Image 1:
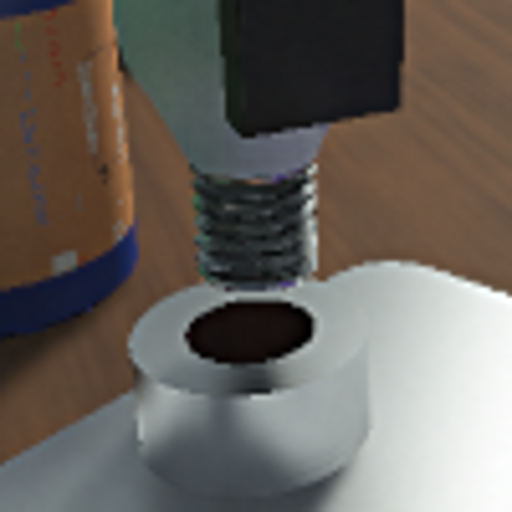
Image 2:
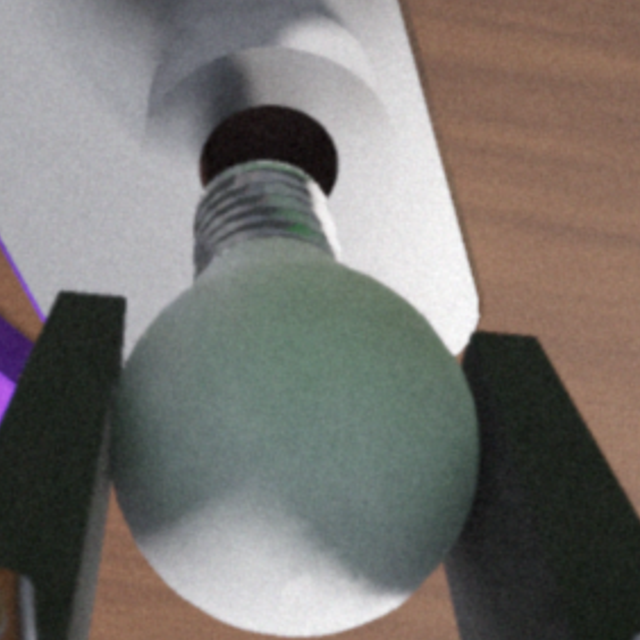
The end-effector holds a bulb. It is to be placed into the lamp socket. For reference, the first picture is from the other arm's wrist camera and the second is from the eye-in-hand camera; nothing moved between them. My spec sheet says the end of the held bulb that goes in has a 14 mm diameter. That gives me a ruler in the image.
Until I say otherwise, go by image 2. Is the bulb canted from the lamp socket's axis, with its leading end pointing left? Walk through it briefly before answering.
Leading end at (260, 217)
30 mm back along its center line: (289, 433)
If it were straight, that would be at (274, 425)
The difference has a component of 14.0 px right
At about 13.4 px/mm, that's 14.0 / 13.4 = 1.0 mm
Its back end leans asin(1.0 / 30) = 2° that way, so its leading end points left
Answer: Yes
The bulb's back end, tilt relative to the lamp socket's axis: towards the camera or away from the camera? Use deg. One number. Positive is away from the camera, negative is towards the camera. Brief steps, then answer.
If it were straight, the bulb would be seen about 31° from end-on
It's seen about 33° from end-on
Its back end leans 33 - 31 = 2° away from the camera, so its leading end points towards the camera
Answer: 2
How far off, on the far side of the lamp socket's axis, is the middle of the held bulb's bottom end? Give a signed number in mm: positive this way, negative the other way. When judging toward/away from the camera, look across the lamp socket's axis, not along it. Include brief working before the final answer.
Image 2: leading end at (260, 217), lamp socket at (268, 169)
Image 1: leading end at (258, 268), lamp socket at (251, 330)
Let g be the gap along the axis, d the offset away from image 2's camera, and s the offset to the right in image 2
s ≈ -1.3 mm
In image 2 it looks 4.8 mm out along the axis: 0.48 g + 0.88 d + 0.01 s = 4.8
In image 1 it looks 7.0 mm out along the axis: 0.86 g + 0.24 d + 0.45 s = 7.0
Solving: g = 8.6 mm, d = 0.8 mm
Answer: 0.8
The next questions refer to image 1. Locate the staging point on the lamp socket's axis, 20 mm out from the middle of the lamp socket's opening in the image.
(240, 177)
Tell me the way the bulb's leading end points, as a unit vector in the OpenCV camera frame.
[-0.04, 0.94, 0.35]
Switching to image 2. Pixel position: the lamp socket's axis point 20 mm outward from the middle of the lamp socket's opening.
(278, 274)
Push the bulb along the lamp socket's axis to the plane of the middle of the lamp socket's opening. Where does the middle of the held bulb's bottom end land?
(257, 176)
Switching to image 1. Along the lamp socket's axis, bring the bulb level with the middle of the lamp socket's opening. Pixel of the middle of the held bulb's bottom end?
(262, 332)
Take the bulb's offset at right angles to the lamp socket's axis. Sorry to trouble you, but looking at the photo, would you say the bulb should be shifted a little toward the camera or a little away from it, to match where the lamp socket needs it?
away
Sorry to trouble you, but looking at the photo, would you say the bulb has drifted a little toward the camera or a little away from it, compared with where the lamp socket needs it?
toward
